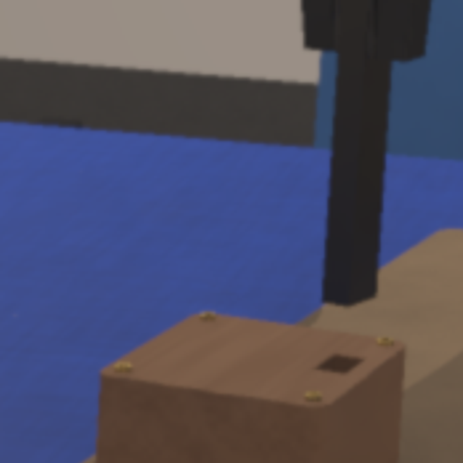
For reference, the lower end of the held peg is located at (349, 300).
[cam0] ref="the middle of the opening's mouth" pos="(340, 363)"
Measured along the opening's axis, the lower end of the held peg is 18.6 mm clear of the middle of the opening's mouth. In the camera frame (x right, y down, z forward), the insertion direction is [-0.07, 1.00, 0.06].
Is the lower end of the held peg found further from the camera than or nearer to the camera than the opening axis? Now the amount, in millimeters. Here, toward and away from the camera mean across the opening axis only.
Unclear from this view: probably between 10.0 mm nearer and 0.0 mm. A closer look or another angle would help.
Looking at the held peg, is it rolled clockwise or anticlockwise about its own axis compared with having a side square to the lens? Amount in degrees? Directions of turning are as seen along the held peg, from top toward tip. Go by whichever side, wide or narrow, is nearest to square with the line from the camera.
Clockwise, 31°
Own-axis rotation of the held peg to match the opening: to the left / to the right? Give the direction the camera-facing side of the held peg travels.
Right
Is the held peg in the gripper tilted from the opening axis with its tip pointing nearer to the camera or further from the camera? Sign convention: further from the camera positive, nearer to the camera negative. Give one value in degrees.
-3
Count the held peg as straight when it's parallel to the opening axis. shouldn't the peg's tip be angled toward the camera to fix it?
no
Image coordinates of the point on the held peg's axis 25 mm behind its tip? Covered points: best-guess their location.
(355, 204)
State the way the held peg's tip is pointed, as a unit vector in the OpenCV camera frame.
[-0.07, 1.00, 0.02]
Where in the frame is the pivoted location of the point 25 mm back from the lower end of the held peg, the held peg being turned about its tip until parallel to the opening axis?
(355, 205)
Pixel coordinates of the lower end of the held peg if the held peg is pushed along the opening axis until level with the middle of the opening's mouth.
(344, 371)
